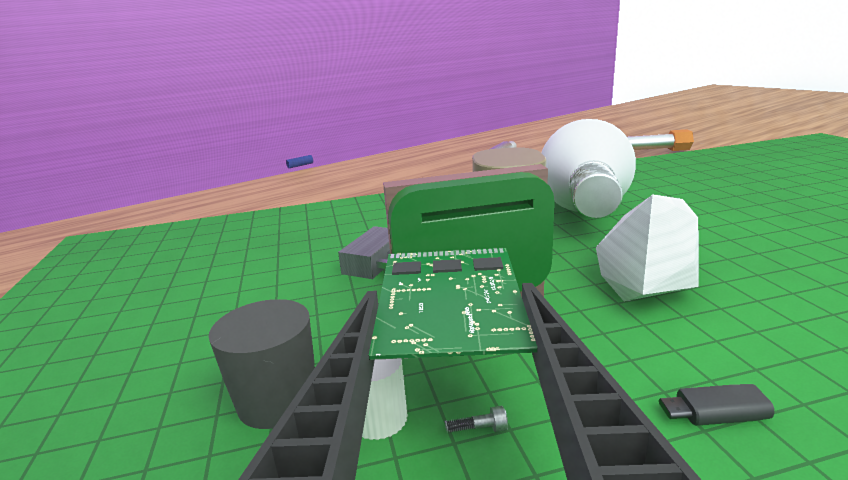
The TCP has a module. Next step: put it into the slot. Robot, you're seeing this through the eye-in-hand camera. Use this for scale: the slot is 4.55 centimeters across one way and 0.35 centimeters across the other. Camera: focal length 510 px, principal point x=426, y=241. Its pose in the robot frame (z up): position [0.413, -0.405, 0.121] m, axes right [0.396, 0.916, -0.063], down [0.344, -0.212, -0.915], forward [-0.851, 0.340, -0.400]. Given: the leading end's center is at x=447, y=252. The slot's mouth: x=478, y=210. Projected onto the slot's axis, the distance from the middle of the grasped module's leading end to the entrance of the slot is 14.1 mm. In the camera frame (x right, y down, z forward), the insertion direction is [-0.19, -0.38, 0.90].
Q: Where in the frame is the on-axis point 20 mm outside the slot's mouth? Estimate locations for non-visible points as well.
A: x=494, y=229
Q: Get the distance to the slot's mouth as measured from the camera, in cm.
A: 20.2 cm
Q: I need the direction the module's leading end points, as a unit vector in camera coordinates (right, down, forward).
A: [0.02, -0.40, 0.92]
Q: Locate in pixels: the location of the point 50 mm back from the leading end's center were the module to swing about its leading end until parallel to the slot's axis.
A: x=486, y=323
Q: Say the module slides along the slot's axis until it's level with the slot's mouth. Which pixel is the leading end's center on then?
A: x=439, y=238
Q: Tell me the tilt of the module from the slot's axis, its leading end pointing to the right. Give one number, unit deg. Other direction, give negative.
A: 12
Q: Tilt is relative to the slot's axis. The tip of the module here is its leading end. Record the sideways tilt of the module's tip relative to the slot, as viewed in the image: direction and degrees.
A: Right, 12°
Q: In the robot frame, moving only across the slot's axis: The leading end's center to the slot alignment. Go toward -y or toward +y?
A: +y
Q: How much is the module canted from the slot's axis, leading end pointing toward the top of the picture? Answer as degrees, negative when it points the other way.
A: 0
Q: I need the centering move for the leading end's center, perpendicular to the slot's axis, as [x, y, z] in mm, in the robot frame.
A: [3.6, 16.0, 9.5]
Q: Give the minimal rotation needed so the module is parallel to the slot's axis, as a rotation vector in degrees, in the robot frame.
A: [0, 0, 12]
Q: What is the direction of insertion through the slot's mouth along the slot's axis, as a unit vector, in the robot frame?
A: [-0.98, 0.22, 0.00]
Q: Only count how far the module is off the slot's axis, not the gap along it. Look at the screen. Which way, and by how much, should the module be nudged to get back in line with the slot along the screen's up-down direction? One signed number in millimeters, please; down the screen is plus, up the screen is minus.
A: -10.5 mm
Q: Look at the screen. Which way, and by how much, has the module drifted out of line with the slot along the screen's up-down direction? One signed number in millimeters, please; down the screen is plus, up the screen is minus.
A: +10.5 mm
